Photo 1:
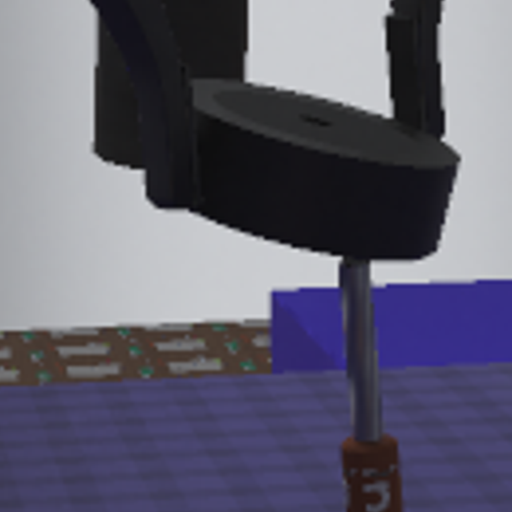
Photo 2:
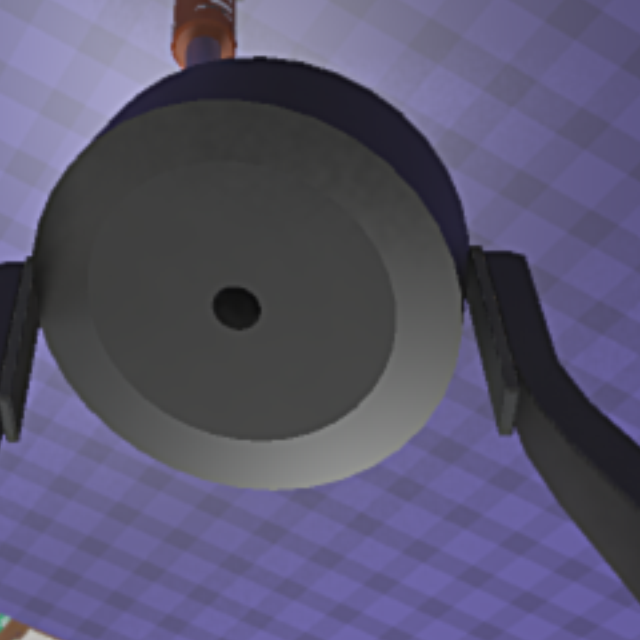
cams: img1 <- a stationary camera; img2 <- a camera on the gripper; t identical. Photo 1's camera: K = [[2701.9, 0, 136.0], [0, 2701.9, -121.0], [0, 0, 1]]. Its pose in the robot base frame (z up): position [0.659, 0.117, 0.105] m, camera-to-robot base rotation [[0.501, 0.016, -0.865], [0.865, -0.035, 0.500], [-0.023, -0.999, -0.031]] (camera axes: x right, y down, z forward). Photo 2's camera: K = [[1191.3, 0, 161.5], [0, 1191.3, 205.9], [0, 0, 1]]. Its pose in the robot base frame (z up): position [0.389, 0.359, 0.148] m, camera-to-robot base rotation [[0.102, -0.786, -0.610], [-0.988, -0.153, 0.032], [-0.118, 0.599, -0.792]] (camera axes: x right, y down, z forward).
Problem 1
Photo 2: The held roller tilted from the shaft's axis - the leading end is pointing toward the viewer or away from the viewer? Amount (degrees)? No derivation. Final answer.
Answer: Away, 13 degrees
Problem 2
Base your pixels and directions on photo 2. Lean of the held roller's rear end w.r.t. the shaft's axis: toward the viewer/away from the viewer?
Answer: Toward
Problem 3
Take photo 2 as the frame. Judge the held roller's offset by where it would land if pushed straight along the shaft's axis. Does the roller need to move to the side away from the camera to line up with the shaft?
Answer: No
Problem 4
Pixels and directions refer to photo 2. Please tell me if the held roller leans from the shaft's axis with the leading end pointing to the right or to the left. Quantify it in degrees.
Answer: Right, 13 degrees
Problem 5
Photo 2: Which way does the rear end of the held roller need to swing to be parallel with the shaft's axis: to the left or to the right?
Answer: Right
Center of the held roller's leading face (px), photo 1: (292, 214)
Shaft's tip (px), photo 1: (353, 259)
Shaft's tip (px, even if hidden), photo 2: (200, 171)
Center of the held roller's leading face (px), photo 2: (265, 245)
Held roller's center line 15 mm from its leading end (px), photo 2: (237, 306)
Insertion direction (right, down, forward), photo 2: [0.04, -0.61, 0.79]
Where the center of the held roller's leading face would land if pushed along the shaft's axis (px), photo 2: (263, 203)
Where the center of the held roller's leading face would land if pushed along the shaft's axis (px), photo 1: (297, 266)
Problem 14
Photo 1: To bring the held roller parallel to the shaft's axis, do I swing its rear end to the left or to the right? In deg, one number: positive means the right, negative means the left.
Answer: -19
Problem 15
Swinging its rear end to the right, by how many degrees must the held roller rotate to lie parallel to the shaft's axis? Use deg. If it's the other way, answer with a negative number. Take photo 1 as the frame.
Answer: -19
